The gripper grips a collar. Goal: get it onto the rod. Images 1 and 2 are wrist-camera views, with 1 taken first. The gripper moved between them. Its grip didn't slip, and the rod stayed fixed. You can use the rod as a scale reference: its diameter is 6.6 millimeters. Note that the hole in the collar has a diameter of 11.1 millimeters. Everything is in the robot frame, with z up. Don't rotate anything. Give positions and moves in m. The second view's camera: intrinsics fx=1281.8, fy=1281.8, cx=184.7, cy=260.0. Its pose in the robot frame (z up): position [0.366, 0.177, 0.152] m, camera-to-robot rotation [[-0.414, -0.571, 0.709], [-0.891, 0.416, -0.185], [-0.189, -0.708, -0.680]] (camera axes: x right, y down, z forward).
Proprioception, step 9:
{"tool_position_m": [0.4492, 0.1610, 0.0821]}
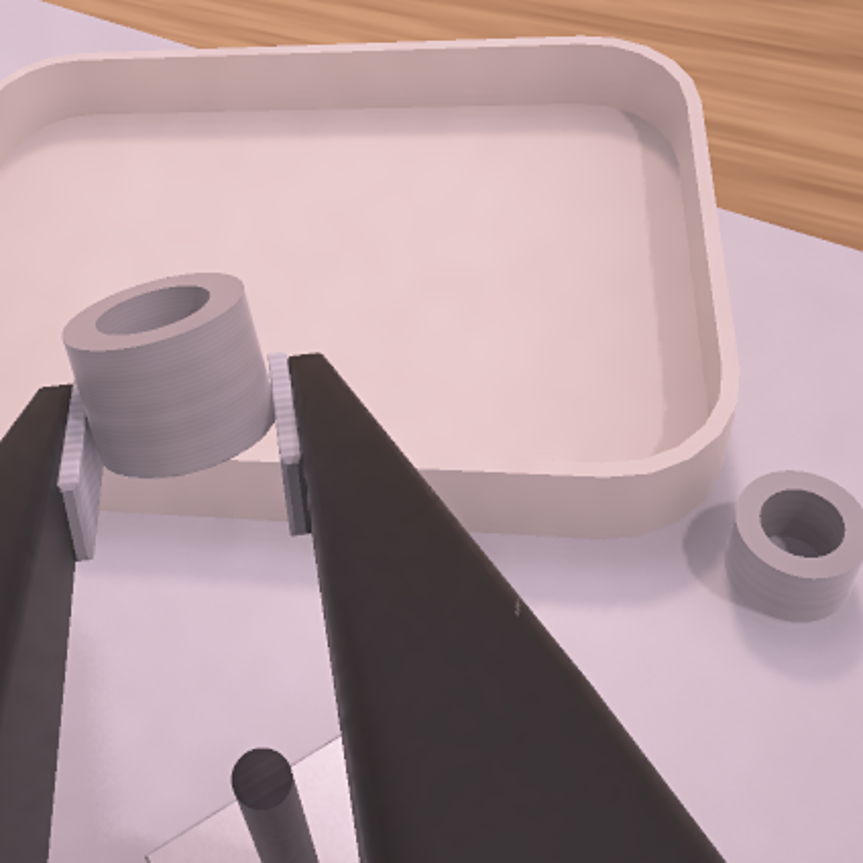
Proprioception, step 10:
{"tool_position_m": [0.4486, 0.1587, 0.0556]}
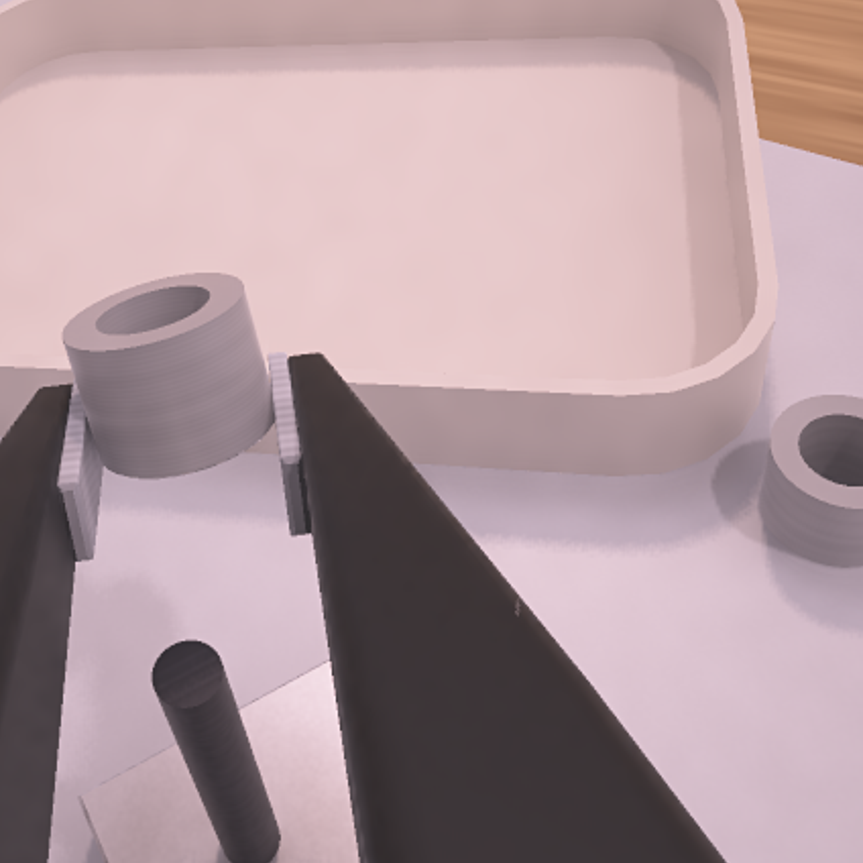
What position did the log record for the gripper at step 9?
[0.4492, 0.1610, 0.0821]
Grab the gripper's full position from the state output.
[0.4486, 0.1587, 0.0556]
